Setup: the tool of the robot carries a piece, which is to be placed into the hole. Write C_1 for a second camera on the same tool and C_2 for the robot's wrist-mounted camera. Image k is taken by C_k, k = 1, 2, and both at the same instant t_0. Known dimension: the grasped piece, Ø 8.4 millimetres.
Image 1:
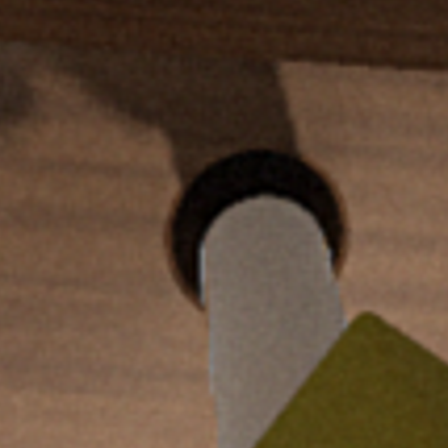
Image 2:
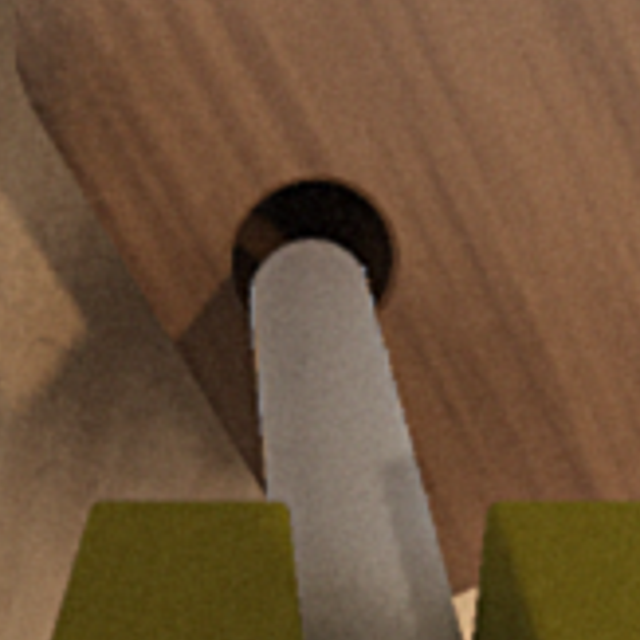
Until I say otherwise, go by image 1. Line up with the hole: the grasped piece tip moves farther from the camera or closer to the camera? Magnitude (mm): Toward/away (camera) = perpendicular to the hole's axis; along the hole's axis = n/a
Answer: 0.7 mm farther
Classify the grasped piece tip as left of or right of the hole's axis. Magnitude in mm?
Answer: 0.2 mm right
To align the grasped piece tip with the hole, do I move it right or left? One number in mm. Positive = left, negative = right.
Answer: 0.2
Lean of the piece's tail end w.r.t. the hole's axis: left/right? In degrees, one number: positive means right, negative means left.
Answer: 0.5
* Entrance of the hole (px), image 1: (257, 238)
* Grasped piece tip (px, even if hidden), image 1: (262, 255)
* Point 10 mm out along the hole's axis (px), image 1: (264, 288)
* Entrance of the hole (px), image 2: (312, 265)
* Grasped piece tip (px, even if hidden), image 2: (308, 295)
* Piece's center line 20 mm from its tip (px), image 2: (327, 403)
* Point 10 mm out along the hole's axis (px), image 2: (321, 311)
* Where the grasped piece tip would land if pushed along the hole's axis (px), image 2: (303, 269)
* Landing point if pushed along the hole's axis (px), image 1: (258, 228)
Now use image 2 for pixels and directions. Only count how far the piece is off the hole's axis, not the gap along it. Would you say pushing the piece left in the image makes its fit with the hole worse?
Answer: Yes
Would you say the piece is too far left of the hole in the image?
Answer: Yes
